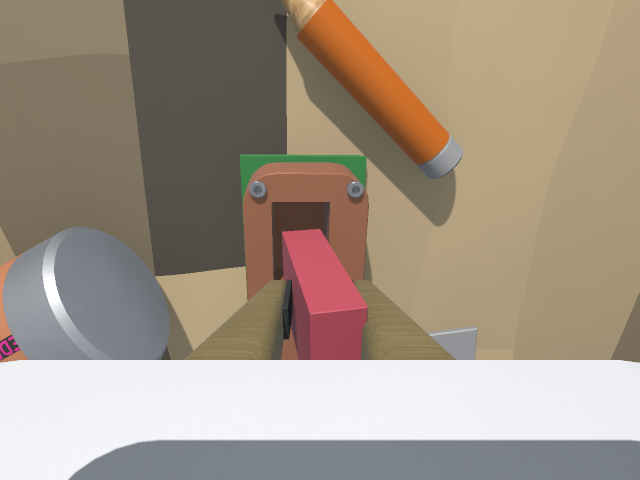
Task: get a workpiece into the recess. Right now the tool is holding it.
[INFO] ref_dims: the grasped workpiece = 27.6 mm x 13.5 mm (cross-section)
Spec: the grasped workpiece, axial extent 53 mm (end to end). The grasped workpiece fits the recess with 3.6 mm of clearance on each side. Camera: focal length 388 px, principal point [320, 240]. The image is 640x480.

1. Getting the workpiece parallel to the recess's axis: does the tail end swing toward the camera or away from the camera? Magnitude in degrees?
1 degree toward
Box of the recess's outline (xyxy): [271, 201, 330, 289]
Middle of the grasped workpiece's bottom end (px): [301, 265]
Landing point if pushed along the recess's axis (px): [301, 260]
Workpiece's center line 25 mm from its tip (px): [315, 300]

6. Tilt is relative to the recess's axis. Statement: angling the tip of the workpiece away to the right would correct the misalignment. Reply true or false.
true
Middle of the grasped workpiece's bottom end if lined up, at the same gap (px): [301, 252]

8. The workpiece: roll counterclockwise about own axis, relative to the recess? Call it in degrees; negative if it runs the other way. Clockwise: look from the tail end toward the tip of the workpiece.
+1

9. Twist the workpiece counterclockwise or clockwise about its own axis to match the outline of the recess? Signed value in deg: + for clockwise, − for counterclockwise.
+1
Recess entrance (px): [300, 247]

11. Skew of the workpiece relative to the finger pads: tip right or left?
Left
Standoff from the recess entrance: 4.4 mm

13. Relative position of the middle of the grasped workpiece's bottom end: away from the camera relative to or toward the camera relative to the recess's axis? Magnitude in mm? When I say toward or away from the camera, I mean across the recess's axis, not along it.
5.3 mm away

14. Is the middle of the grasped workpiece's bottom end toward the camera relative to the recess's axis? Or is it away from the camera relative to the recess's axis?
Away

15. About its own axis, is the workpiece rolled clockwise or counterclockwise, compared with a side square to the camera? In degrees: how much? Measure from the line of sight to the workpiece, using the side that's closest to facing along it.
18 degrees clockwise
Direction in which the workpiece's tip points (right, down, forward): [-0.21, -0.36, 0.91]
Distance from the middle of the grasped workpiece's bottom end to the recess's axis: 5.3 mm
